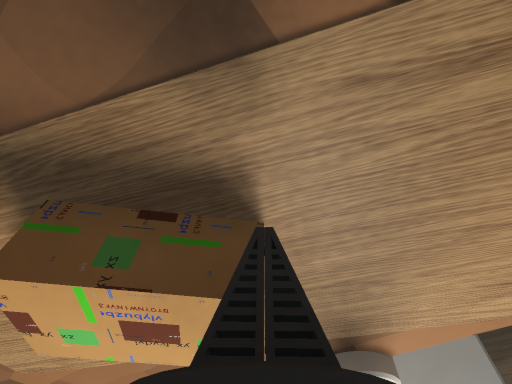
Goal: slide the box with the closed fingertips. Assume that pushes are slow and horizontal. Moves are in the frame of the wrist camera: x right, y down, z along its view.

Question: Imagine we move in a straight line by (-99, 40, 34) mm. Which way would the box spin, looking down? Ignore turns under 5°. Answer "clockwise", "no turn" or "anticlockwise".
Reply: anticlockwise

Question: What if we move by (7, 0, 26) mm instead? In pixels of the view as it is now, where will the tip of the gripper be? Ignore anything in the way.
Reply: (276, 226)

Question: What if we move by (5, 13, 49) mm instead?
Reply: (269, 242)
